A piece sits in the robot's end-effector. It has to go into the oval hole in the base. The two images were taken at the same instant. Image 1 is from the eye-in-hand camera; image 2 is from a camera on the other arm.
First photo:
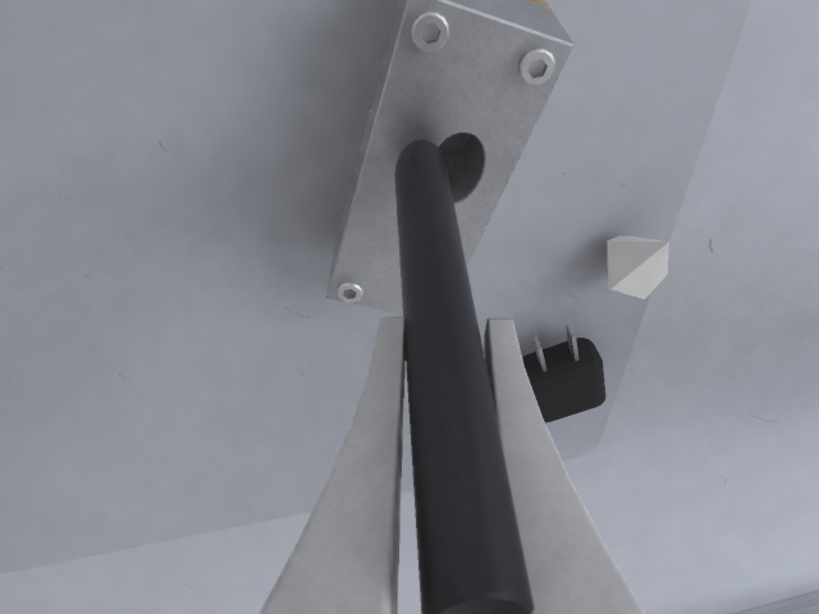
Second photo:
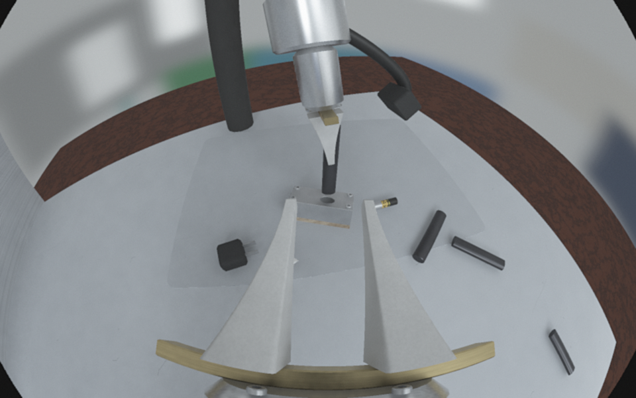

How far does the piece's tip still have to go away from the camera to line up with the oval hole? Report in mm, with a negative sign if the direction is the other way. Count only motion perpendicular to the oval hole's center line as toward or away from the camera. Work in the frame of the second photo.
-8
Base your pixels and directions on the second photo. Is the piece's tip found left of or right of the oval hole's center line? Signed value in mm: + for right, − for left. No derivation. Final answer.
1
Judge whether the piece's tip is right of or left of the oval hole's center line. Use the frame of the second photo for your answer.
Right
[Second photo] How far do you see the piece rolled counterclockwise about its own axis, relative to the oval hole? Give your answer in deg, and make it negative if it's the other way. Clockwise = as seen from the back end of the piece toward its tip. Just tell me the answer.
18
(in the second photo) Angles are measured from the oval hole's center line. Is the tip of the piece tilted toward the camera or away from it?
away
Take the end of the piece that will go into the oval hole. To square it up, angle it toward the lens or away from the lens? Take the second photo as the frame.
Toward the lens
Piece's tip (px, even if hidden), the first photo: (420, 175)
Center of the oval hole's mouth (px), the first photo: (454, 170)
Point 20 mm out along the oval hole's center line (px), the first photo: (461, 221)
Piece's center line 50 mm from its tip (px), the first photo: (443, 352)
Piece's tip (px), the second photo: (328, 192)
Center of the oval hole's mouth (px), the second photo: (327, 199)
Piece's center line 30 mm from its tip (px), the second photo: (329, 171)
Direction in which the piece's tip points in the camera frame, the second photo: [-0.02, 0.77, 0.64]
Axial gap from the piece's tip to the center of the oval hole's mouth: 6 mm
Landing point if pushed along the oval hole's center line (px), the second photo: (328, 196)
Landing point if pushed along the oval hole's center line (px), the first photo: (420, 162)
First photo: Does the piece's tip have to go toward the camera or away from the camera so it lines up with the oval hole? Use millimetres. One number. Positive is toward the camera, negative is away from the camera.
-3
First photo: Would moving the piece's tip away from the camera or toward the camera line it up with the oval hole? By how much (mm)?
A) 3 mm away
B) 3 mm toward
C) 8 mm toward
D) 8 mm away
A
